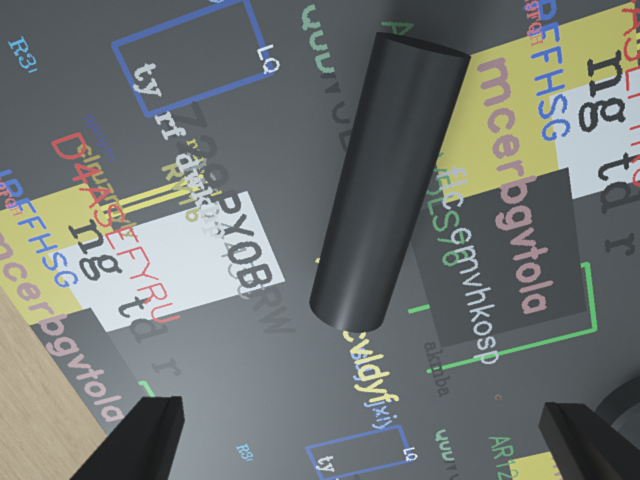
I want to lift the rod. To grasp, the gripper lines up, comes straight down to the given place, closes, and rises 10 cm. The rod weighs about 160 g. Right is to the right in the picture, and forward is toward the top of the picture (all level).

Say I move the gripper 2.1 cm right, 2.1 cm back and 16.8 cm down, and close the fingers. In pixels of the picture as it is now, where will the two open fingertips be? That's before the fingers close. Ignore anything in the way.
(310, 185) and (450, 188)

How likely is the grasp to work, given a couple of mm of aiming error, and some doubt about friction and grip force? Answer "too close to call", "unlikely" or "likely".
likely

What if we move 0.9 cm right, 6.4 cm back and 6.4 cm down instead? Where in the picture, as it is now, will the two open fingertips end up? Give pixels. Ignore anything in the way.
(271, 409) and (465, 412)

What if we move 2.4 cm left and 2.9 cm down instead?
(110, 316) and (395, 321)

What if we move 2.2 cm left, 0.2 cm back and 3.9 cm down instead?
(134, 299) and (399, 304)

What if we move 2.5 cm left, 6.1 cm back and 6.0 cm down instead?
(171, 410) and (371, 413)

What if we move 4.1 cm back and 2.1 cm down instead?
(220, 466) and (482, 469)

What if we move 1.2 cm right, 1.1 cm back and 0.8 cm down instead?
(253, 420) and (571, 425)
